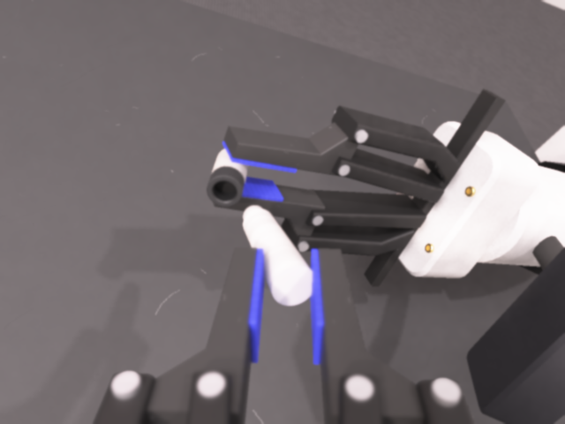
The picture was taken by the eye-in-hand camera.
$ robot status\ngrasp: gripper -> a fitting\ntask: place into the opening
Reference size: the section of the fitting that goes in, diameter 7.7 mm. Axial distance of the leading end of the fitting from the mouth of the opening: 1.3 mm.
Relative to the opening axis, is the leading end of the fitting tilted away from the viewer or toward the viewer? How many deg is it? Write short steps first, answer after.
Leading end at (253, 215)
30 mm back along its center line: (277, 256)
If it were straight, that would be at (245, 270)
The difference has a component of 15.9 px toward the viewer
At about 2.75 px/mm, that's 15.9 / 2.75 = 5.8 mm
Its tail end leans asin(5.8 / 30) = 11° that way, so its leading end points away from the viewer
=> 11 degrees away

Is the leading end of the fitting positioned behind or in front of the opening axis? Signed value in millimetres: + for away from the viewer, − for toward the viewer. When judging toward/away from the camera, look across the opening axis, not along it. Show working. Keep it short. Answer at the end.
Leading end at (253, 215), opening at (224, 191)
Gap along the axis ≈ 1.3 mm
Pushed straight in, it lands at (254, 213)
Its miss has a component of 15.1 px away from the viewer
Scale that way ≈ 2.48 px/mm
Offset = 15.1 / 2.48 = 6.1 mm
=> 6.1

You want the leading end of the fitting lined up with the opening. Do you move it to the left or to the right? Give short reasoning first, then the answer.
Leading end at (253, 215), opening at (224, 191)
Gap along the axis ≈ 1.3 mm
Pushed straight in, it lands at (254, 213)
Its miss has a component of 33.3 px to the right
Scale that way ≈ 2.91 px/mm
Offset = 33.3 / 2.91 = 11.4 mm
=> left

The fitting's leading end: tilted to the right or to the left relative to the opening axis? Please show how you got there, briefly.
Leading end at (253, 215)
30 mm back along its center line: (277, 256)
If it were straight, that would be at (245, 270)
The difference has a component of 27.8 px to the right
At about 3.46 px/mm, that's 27.8 / 3.46 = 8.0 mm
Its tail end leans asin(8.0 / 30) = 15° that way, so its leading end points to the left
=> left
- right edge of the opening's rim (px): (236, 194)
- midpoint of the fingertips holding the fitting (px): (287, 267)
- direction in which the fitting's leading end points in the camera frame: [-0.28, -0.39, 0.88]
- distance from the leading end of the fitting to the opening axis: 13.0 mm
